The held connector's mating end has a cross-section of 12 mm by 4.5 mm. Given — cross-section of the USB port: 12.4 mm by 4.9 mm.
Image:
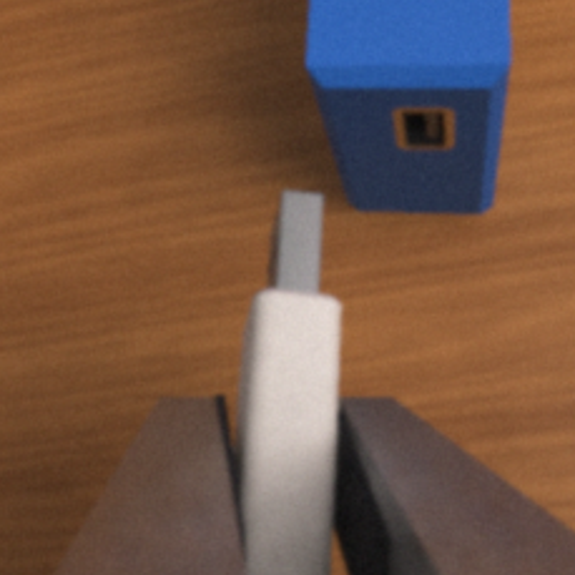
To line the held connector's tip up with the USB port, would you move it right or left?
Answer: Right
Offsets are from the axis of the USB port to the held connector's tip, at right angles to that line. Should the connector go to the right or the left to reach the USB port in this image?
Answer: The right
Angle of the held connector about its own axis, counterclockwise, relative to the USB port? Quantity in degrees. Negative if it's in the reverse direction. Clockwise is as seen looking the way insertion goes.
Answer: -14
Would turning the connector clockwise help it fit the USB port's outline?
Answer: No.
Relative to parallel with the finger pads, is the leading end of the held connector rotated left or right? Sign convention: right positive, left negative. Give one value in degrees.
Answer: 6
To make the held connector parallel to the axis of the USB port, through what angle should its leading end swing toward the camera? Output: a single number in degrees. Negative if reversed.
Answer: 8
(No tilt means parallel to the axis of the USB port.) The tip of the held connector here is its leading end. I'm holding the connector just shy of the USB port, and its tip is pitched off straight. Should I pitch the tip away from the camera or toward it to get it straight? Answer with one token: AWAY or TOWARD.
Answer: TOWARD
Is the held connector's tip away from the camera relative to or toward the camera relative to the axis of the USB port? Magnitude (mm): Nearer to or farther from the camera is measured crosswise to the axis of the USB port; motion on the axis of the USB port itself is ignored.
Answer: 9 mm toward
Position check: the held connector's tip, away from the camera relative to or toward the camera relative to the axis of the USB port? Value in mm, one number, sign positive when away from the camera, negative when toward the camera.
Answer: -9
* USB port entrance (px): (424, 129)
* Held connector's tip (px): (296, 212)
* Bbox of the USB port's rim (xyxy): [401, 110, 445, 146]
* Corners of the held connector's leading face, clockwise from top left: (282, 188), (324, 193), (308, 235), (270, 230)
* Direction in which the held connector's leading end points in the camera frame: [0.11, -0.89, 0.44]
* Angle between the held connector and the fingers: 53°
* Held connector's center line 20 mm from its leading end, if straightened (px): (285, 393)
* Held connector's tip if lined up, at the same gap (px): (421, 240)
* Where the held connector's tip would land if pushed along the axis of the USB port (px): (303, 96)
